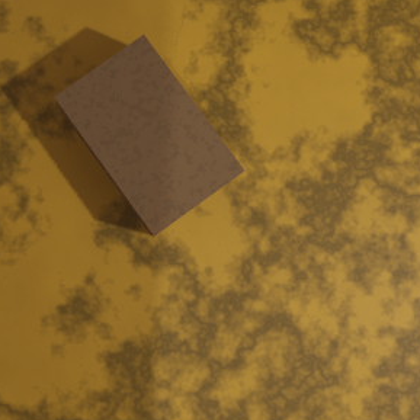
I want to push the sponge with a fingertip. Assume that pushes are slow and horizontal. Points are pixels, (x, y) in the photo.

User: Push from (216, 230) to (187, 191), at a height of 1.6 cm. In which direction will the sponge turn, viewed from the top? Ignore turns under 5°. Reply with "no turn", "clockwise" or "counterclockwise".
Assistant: no turn
